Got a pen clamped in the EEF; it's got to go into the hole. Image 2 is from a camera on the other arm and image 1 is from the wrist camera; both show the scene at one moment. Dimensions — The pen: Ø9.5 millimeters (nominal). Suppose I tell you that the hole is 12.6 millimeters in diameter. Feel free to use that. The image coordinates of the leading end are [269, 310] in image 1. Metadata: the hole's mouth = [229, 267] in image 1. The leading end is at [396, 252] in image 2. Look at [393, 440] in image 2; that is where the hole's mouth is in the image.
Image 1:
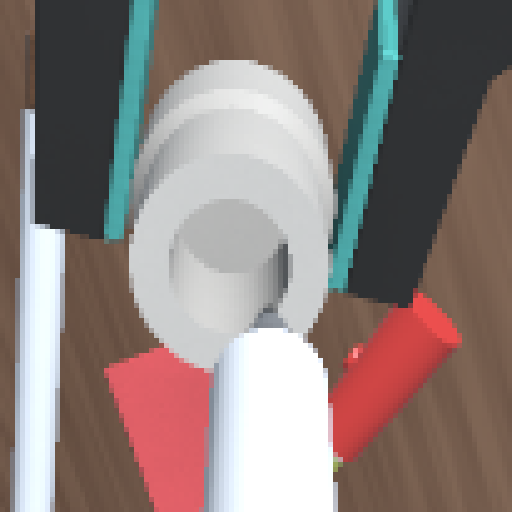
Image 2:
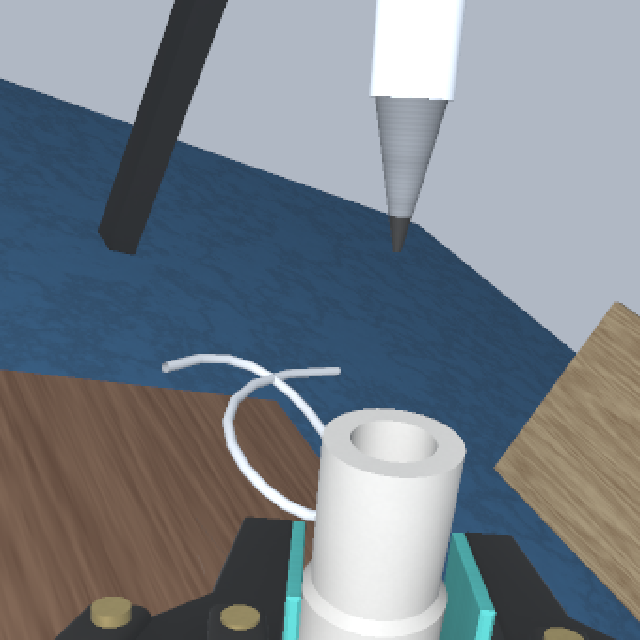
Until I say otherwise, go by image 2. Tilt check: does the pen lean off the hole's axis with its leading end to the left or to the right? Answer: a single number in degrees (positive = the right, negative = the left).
1

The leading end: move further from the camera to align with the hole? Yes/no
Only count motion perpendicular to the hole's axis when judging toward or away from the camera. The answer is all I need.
Yes

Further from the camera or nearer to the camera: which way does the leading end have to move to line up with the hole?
Further

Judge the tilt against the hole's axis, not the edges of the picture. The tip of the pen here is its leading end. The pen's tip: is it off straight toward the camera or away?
Toward, by 5°.

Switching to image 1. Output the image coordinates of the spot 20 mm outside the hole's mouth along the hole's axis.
[226, 322]

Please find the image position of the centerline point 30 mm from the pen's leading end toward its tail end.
[269, 461]

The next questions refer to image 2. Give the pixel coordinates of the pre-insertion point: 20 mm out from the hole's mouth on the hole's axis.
[411, 306]

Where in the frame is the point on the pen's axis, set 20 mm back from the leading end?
[414, 67]

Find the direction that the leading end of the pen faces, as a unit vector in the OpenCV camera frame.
[-0.05, 0.91, 0.41]

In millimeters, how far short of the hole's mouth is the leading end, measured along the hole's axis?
27.9 mm

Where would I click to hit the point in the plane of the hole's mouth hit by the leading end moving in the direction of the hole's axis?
[372, 451]

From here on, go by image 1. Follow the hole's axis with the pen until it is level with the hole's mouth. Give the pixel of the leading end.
[267, 234]
